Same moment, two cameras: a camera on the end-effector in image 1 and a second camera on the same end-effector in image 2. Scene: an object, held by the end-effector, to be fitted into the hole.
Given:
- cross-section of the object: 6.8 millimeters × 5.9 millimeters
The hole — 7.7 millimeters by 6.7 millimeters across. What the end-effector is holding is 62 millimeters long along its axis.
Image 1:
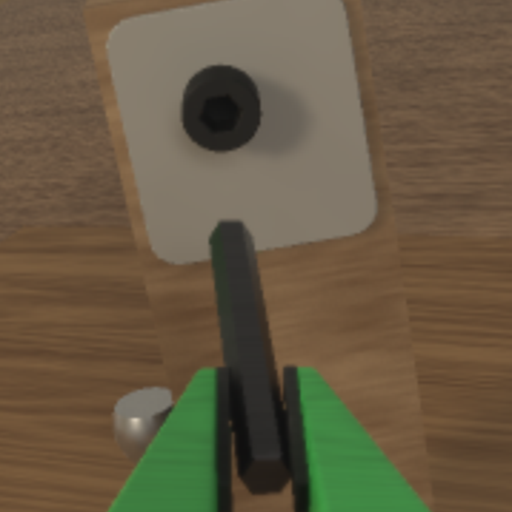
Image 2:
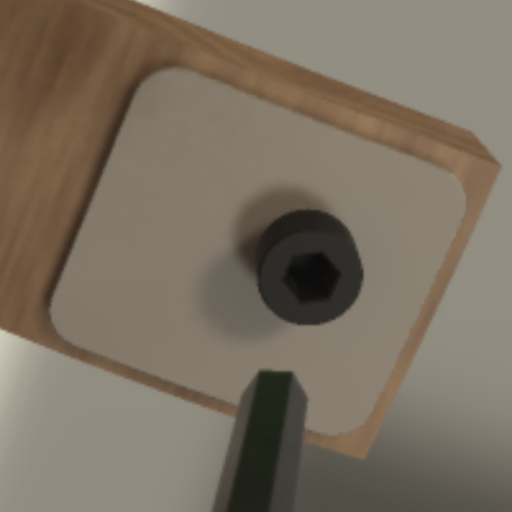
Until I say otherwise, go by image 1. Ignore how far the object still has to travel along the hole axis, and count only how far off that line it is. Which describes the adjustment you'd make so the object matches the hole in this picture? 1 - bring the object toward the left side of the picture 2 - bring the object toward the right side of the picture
1
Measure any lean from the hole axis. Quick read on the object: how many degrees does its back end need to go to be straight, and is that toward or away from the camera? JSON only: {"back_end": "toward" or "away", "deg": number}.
{"back_end": "toward", "deg": 6}
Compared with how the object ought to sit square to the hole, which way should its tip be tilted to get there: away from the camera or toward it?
Away from the camera
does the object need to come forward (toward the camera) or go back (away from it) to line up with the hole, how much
forward, 7 mm
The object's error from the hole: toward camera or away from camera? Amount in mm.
Away from camera, 7 mm.
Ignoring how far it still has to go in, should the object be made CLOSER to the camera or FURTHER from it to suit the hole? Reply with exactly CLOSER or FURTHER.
CLOSER
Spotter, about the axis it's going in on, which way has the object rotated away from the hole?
Clockwise
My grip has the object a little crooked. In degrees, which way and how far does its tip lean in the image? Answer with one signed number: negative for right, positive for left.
3°
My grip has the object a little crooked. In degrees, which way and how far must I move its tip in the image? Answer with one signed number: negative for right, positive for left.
-3°
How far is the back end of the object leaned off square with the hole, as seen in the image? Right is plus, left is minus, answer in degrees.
3°
